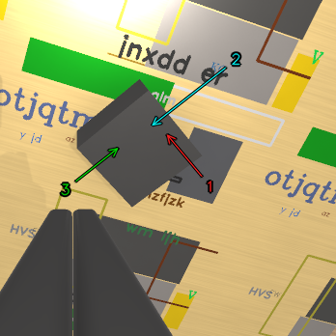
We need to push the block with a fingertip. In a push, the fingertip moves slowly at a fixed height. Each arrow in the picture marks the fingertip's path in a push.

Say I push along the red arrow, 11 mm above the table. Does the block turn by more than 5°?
Yes
